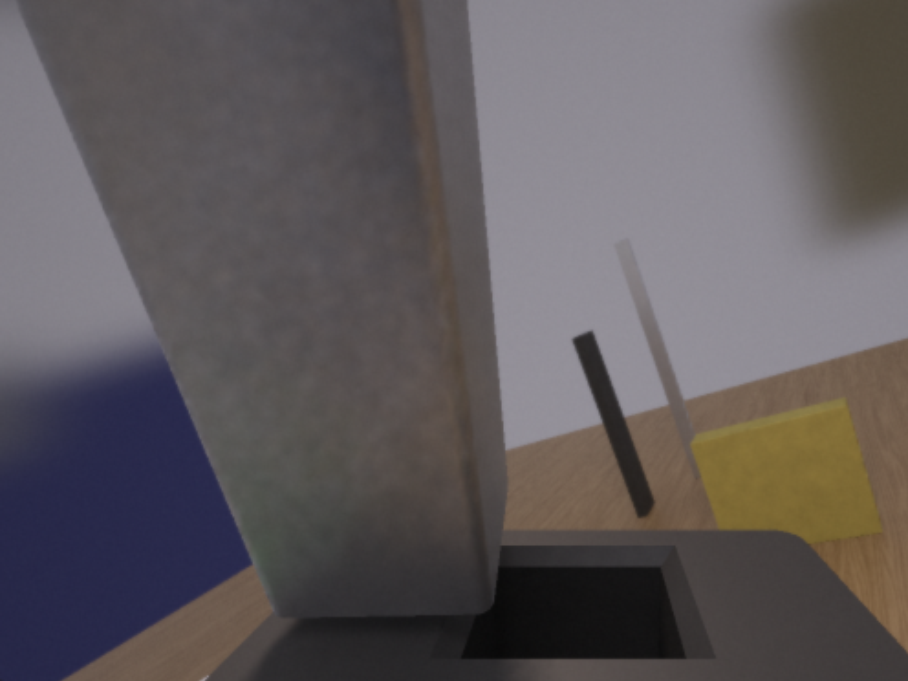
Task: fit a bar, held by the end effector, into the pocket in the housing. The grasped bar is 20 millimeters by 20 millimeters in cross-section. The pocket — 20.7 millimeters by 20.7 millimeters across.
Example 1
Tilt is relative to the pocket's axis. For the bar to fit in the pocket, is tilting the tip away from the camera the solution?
No
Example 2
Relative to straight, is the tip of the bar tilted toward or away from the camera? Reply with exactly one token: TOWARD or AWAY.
AWAY
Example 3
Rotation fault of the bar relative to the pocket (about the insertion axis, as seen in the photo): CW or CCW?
CCW
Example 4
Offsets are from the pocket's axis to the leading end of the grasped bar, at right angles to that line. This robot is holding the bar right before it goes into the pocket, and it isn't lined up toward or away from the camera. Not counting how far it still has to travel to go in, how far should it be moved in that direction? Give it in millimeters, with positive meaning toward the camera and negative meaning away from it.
+3.0 mm
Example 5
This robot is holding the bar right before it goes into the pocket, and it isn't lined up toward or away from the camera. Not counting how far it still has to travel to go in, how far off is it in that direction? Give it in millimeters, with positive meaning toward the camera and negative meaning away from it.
-3.0 mm
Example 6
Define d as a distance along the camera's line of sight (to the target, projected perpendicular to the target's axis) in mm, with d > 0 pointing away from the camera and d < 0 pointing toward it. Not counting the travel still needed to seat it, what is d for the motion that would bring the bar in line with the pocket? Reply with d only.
-3.0
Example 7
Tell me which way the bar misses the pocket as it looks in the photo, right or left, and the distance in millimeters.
Left, 17.3 millimeters
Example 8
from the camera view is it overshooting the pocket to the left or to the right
to the left
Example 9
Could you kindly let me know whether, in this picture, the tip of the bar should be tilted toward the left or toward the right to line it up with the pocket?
The tip should be tilted toward the left.
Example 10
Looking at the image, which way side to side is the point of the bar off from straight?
Right
